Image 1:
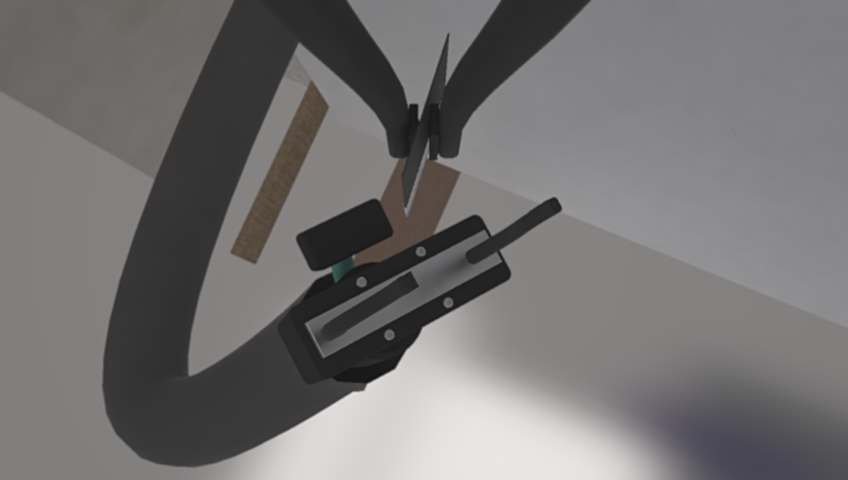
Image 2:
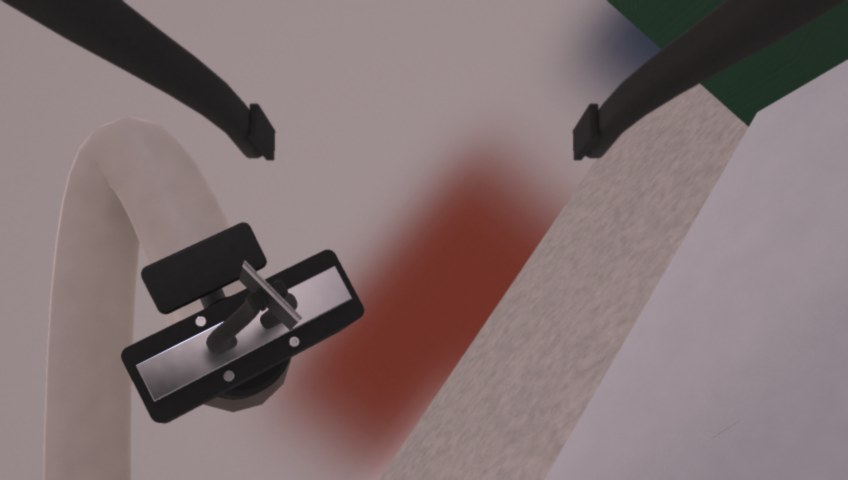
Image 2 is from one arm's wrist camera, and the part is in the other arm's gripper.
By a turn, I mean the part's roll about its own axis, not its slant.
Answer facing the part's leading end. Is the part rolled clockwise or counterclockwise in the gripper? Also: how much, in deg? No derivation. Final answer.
counterclockwise, 17.4 degrees
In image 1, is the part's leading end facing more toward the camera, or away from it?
away
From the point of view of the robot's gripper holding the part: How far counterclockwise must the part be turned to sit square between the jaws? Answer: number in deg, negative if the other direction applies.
17.4
